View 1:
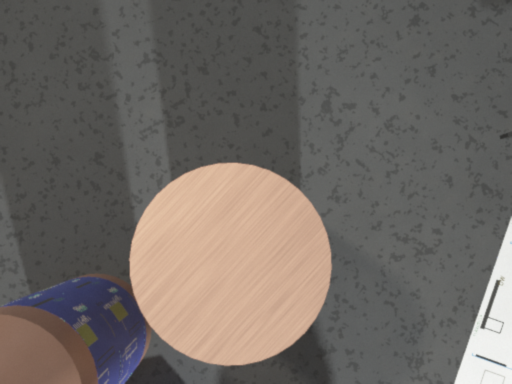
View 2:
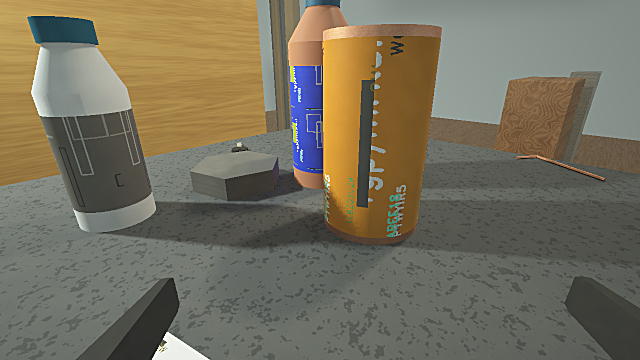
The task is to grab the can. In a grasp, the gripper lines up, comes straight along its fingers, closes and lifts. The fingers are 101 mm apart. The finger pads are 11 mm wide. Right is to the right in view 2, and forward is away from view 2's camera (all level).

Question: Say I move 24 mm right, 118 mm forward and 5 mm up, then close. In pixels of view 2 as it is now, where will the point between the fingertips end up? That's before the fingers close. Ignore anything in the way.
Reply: [378, 147]

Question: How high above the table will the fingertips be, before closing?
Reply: 56 mm

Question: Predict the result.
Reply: It's held firmly, and lifts cleanly.

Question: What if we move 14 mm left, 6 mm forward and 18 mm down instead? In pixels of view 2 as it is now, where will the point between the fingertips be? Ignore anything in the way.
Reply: [318, 325]

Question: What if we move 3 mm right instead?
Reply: [382, 290]
